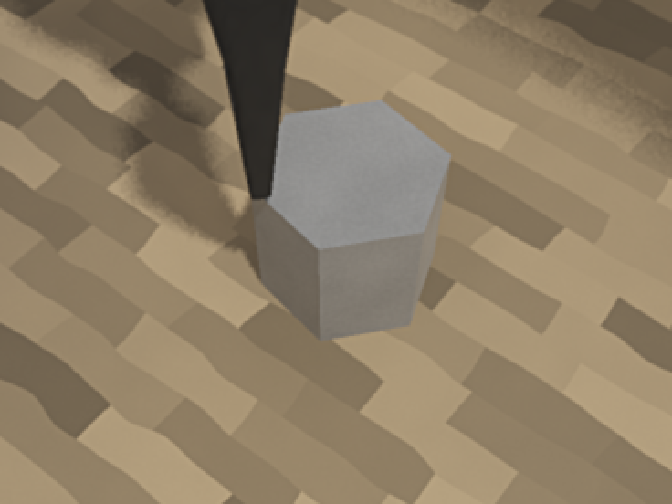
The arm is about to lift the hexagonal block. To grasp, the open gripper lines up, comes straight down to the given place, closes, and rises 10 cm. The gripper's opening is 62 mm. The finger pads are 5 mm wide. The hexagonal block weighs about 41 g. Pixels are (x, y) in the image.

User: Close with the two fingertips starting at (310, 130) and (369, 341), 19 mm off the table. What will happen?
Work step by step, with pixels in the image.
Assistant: Way in: clear.
The fingers overlap it by 17 mm from their tips.
Width at the pads: 37 mm
Once gripped, the pads press on it head-on.
Weight: about 41 g
Center of mass: (349, 224), 3 mm horizontally from the middle of where it's gripped
The pads can hold that.
Answer: It's held firmly, and lifts cleanly.
